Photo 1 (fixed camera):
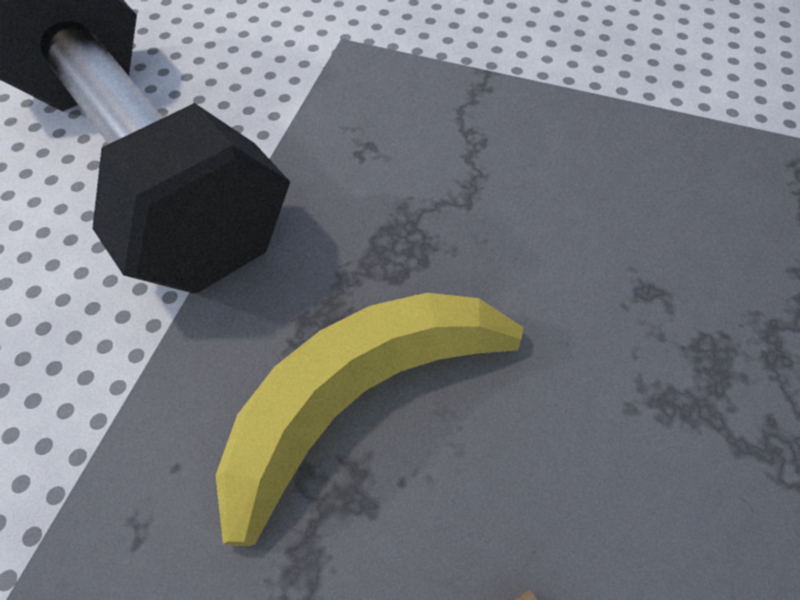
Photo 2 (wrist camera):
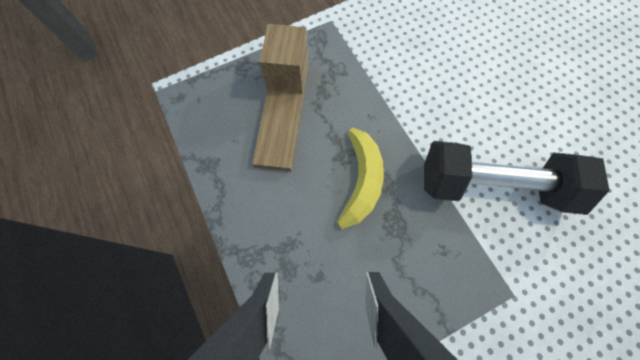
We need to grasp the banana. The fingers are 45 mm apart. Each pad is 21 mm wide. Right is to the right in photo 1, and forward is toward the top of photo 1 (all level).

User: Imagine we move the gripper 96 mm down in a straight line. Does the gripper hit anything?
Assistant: No
